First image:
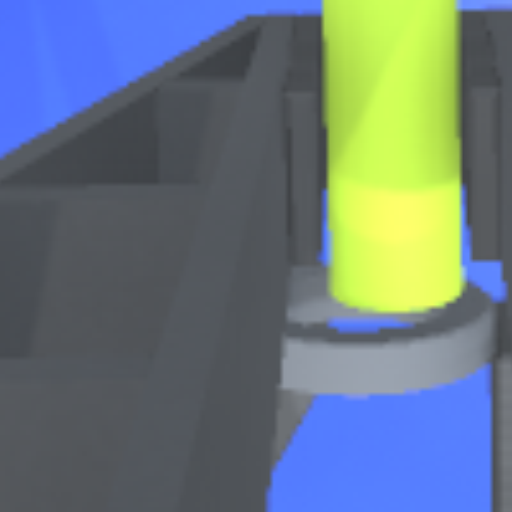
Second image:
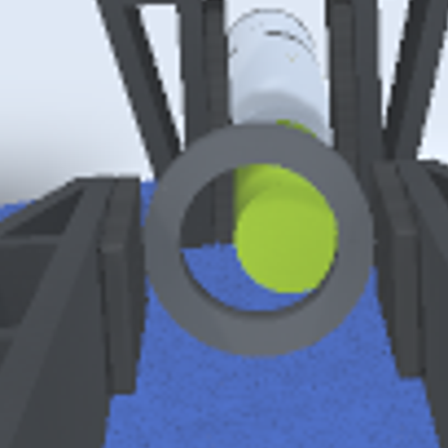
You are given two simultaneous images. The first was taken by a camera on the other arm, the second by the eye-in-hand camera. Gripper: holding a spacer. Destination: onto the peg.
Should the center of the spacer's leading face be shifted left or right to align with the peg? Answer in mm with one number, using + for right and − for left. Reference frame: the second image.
3
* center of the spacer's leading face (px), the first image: (359, 299)
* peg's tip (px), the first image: (396, 288)
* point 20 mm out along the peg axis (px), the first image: (401, 502)
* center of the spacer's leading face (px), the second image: (259, 234)
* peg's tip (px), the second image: (290, 239)
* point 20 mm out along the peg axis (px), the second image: (297, 294)
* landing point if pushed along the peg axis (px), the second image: (259, 232)
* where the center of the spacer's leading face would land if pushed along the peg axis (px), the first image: (359, 293)
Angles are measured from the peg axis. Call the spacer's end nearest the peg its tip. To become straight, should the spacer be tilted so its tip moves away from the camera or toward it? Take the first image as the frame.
It should be tilted so its tip moves toward the camera.
